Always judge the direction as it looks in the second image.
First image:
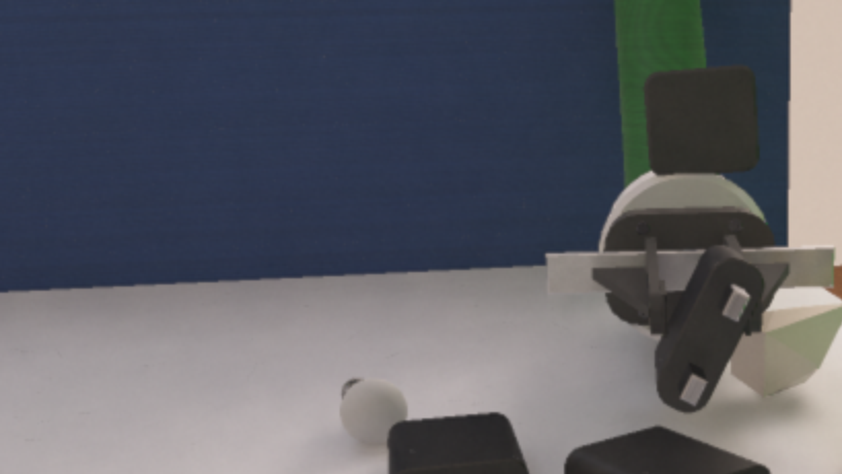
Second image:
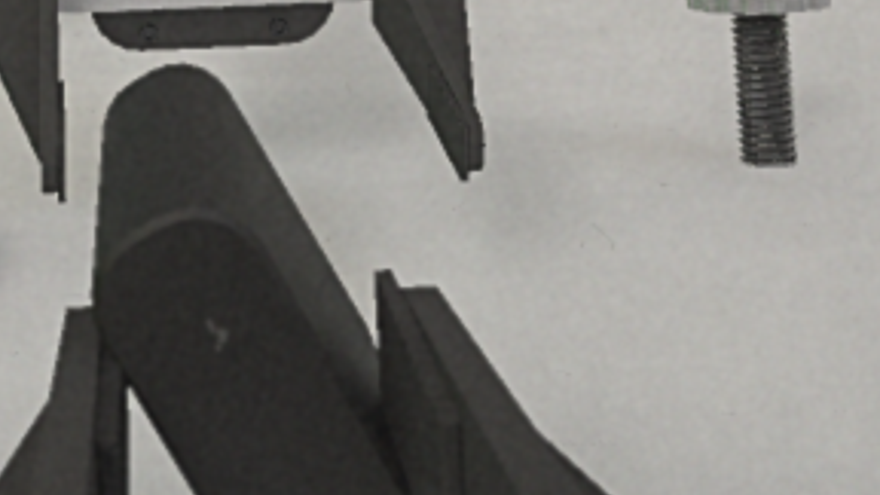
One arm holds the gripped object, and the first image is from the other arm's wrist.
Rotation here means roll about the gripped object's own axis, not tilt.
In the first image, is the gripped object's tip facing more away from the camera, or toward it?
toward
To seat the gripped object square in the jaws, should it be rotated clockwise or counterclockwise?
clockwise
